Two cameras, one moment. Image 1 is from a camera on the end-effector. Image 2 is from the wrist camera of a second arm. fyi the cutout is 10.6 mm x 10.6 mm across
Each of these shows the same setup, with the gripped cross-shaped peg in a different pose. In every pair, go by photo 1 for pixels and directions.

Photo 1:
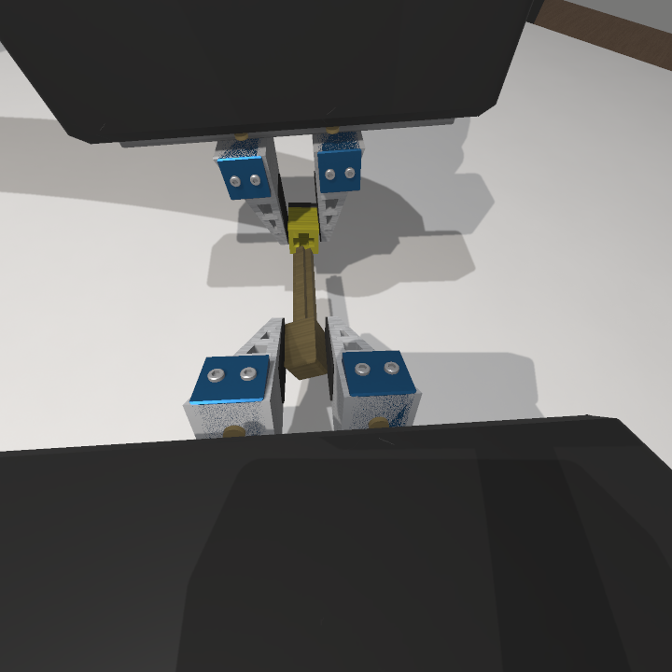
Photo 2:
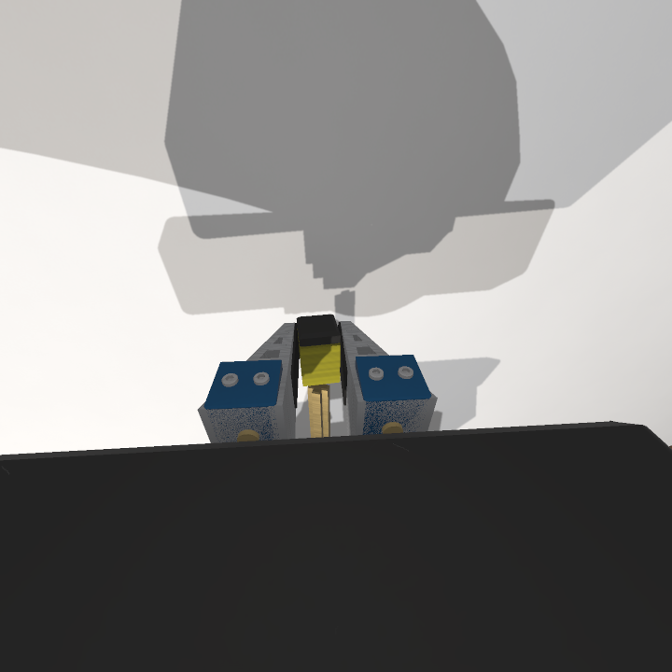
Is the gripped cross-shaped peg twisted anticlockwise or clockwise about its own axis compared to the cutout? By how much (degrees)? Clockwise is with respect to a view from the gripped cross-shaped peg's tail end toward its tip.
Anticlockwise, 22.6°
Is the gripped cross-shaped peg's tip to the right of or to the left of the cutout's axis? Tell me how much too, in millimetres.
Left, 0.6 mm
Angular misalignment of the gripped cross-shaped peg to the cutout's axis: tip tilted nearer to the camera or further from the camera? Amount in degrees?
0.0°
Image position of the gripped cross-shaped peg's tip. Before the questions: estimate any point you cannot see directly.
x=303, y=252

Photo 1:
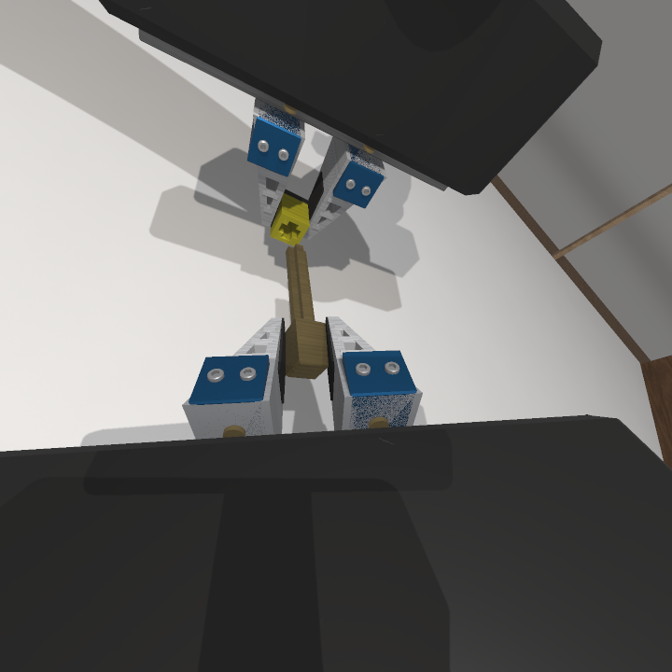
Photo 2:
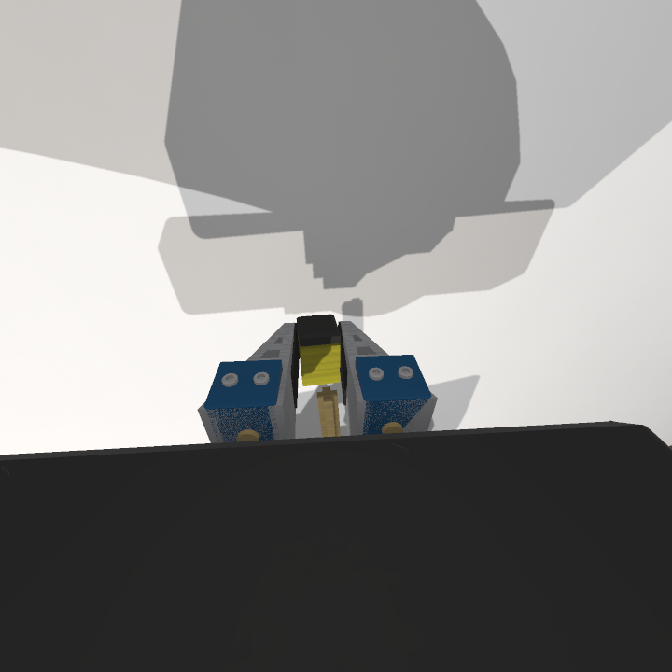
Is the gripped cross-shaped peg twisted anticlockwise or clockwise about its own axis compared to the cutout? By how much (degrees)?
Anticlockwise, 2.8°
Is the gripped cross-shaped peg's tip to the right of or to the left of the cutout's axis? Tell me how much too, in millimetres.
Right, 2.8 mm
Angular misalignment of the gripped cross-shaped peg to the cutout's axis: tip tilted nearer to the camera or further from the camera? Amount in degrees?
Nearer, 1.5°
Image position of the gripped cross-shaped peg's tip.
x=295, y=250

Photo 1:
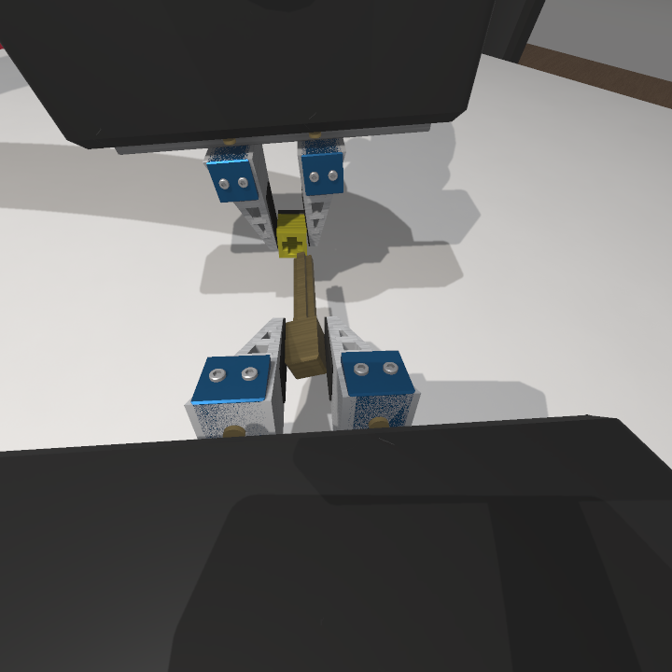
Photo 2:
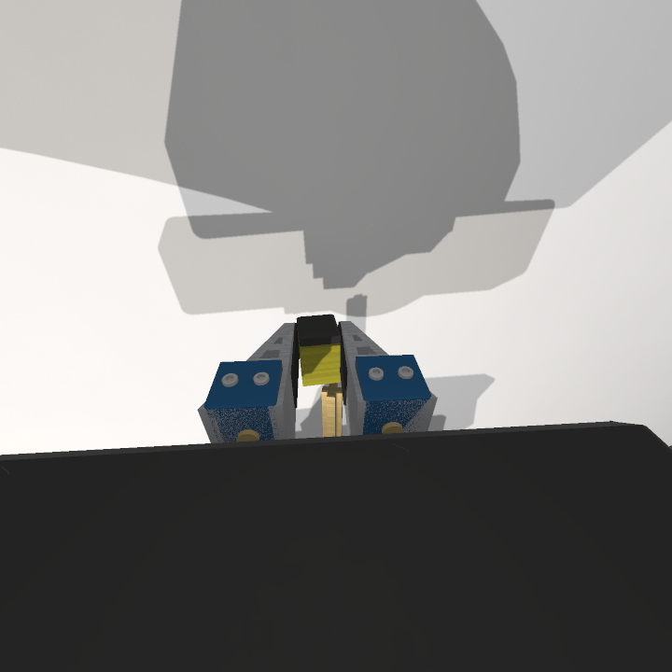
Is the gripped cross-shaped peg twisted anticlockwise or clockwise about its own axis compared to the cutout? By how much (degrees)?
Anticlockwise, 16.6°
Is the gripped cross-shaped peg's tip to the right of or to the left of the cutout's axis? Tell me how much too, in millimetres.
Right, 5.6 mm
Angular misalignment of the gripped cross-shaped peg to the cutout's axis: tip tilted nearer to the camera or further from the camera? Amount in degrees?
0.0°
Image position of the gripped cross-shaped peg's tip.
x=303, y=259

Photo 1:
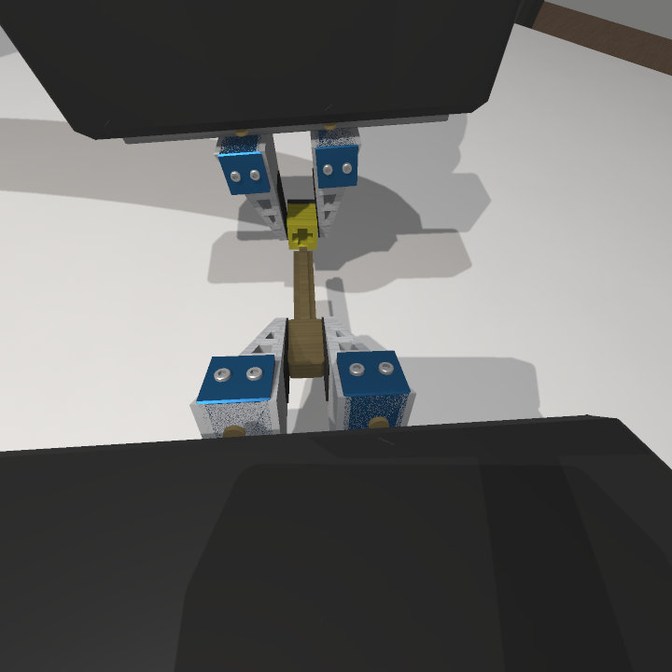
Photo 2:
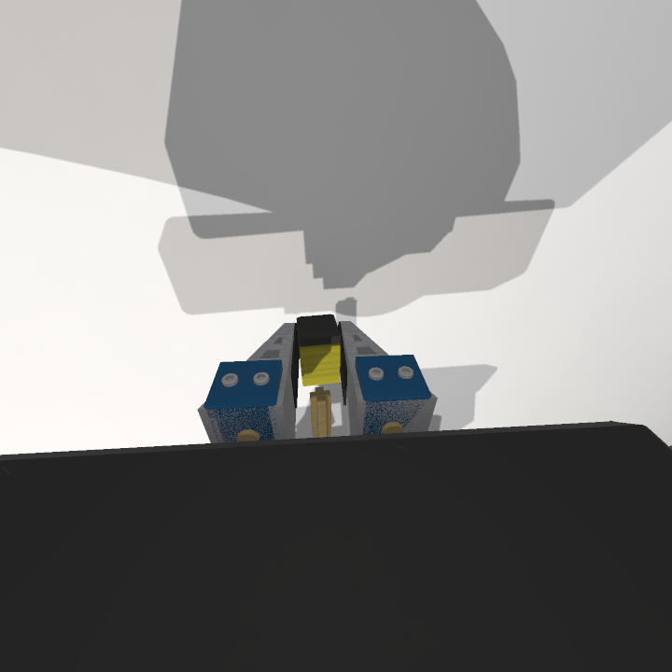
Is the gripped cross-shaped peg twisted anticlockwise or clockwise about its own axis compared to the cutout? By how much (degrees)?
0.0°
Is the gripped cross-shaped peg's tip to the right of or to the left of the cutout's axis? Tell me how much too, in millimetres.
0.0 mm
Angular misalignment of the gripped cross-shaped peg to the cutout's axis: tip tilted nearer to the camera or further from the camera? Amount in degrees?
0.0°
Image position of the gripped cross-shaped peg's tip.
x=303, y=253

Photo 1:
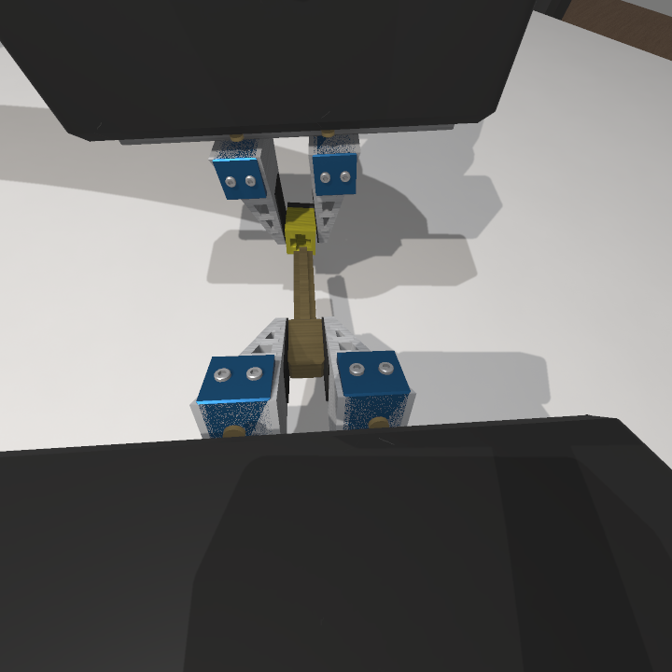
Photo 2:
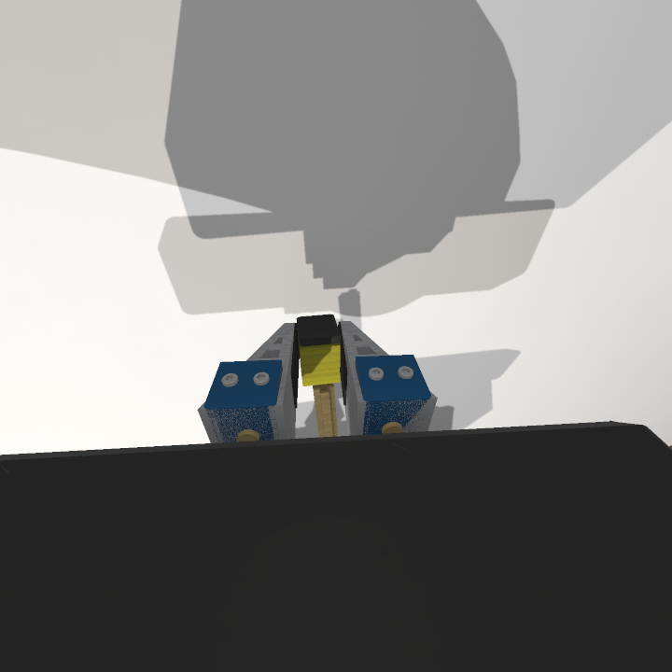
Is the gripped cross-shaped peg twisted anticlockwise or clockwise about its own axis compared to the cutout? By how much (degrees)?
0.0°
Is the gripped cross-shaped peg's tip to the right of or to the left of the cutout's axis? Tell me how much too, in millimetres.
Right, 1.5 mm
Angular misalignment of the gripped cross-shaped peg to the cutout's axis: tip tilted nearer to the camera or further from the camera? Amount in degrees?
Further, 1.9°
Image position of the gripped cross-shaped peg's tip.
x=303, y=253
